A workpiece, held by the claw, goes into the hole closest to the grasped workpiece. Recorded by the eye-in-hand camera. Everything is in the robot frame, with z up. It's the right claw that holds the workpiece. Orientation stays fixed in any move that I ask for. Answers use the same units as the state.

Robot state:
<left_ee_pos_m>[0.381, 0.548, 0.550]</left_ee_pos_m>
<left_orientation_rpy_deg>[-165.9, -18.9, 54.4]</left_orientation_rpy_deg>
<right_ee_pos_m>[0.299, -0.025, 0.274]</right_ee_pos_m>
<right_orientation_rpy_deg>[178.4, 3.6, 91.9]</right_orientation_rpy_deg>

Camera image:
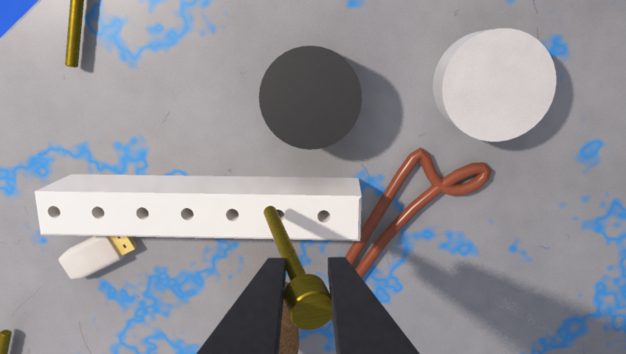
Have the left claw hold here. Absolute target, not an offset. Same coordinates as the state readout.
[0.381, 0.548, 0.550]
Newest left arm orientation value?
[-165.9, -18.9, 54.4]
